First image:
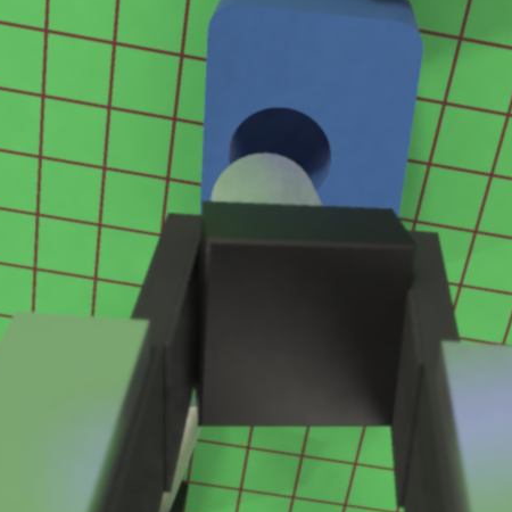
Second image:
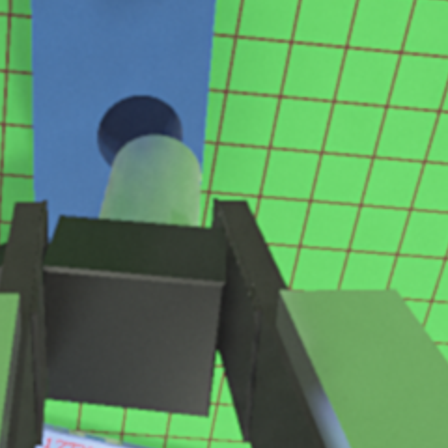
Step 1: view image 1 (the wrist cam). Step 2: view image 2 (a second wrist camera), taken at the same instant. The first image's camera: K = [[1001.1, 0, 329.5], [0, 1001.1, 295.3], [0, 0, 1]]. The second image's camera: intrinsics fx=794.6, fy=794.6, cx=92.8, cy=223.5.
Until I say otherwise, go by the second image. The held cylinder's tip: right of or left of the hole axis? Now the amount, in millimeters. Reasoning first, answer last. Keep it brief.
Tip at (156, 176), hole at (140, 136)
Gap along the axis ≈ 25.9 mm
Pushed straight in, it lands at (147, 137)
Its miss has a component of 6.9 px right
Scale that way ≈ 4.01 px/mm
Offset = 6.9 / 4.01 = 1.7 mm
Answer: right, 1.7 mm

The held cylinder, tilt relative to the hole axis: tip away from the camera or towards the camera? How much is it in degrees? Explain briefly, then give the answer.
If it were straight, the held cylinder would be seen about 23° from end-on
It's seen about 28° from end-on
Its back end leans 28 - 23 = 5° away from the camera, so its tip points towards the camera
Answer: towards, 5 deg
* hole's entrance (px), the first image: (280, 156)
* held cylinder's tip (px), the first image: (263, 204)
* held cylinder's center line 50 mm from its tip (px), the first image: (297, 313)
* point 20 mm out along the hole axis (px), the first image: (274, 194)
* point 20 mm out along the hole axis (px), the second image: (146, 165)
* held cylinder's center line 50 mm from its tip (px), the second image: (134, 314)
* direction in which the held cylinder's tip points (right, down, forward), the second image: [0.14, -0.52, 0.84]
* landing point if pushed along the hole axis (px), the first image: (271, 155)

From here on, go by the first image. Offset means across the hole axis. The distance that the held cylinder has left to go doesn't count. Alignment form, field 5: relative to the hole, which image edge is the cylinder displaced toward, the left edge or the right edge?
Left edge

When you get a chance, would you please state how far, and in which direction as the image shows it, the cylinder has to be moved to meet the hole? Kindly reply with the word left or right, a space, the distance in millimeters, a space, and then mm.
right 1.8 mm
